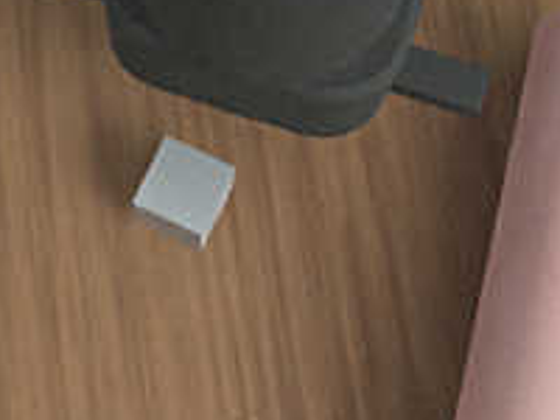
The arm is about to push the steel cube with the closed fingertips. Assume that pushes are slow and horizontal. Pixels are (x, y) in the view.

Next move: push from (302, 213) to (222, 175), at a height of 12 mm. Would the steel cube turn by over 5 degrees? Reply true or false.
true
